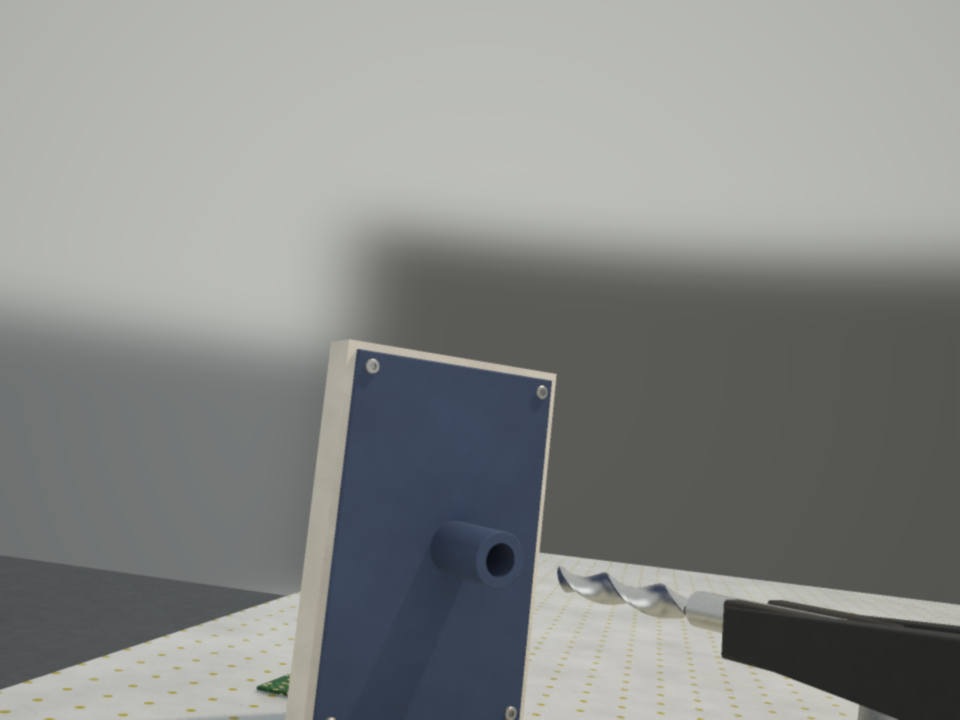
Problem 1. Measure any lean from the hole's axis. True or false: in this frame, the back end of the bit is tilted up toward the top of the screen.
True
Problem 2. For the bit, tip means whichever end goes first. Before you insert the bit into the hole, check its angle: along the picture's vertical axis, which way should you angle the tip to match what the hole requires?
Up
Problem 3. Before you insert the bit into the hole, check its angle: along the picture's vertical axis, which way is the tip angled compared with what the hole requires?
Down
